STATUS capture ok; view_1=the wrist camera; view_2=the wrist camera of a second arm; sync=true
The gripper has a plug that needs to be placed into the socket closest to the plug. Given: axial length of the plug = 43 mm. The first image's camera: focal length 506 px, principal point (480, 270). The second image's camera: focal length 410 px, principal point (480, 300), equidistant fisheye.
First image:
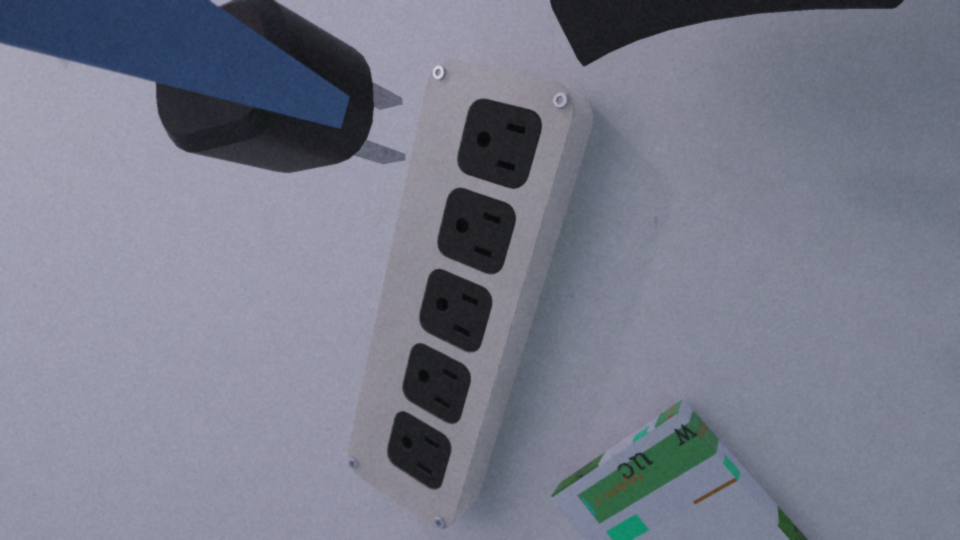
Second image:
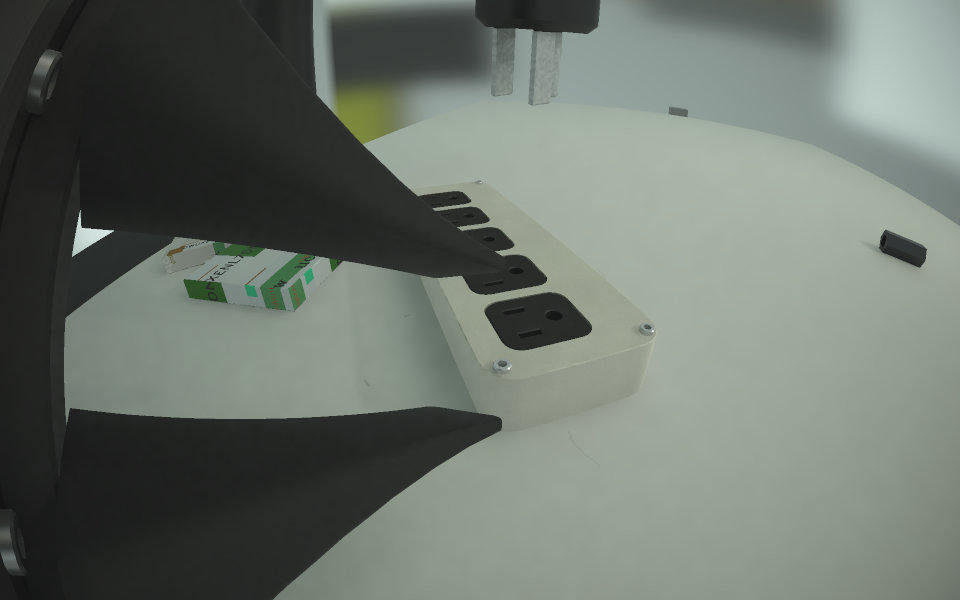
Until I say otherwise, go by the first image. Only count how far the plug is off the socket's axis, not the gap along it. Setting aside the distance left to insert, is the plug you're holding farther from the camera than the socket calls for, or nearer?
Nearer
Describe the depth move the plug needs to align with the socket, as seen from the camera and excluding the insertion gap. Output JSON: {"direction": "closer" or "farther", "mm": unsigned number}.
{"direction": "farther", "mm": 2}
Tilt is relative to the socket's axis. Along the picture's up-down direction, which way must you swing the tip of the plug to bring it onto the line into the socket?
Upward
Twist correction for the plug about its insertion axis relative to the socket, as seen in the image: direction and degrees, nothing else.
clockwise 24°
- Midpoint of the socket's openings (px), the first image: (497, 143)
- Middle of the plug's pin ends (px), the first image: (375, 135)
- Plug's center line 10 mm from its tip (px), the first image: (346, 124)
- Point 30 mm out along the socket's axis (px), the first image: (451, 133)
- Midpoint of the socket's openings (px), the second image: (537, 318)
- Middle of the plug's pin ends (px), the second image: (533, 97)
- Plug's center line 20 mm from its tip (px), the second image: (538, 21)
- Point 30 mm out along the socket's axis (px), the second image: (543, 228)
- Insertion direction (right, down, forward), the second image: [0.02, 0.85, 0.53]
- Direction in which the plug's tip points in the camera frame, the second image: [-0.02, 0.77, 0.63]
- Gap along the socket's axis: 65 mm
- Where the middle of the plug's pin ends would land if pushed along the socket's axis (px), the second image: (526, 312)
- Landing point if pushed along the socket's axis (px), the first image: (499, 156)
